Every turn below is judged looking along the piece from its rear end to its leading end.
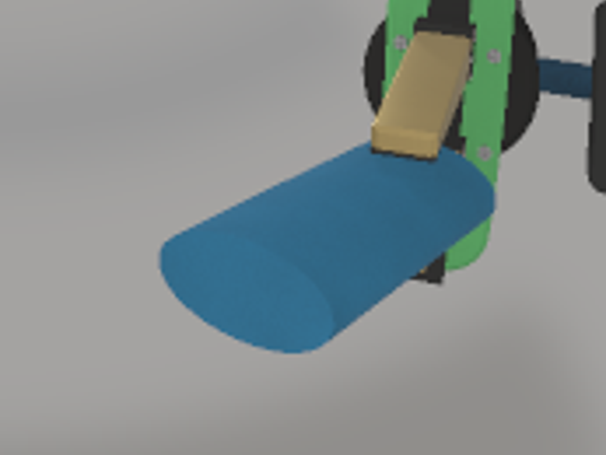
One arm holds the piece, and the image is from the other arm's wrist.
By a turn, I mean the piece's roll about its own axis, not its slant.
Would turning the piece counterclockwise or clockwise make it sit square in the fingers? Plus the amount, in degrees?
4.1° clockwise
